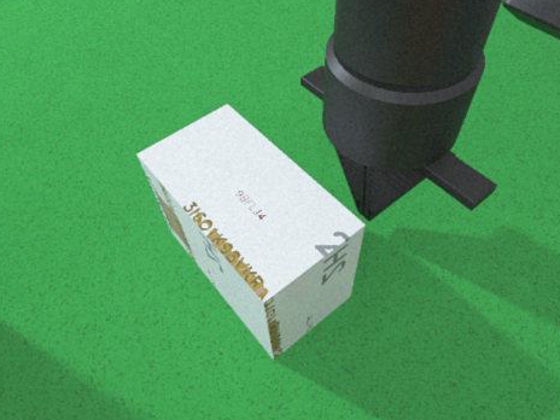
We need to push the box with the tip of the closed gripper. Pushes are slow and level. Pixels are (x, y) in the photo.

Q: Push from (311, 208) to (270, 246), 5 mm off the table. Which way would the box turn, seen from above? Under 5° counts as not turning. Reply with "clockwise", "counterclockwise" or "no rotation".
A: no rotation
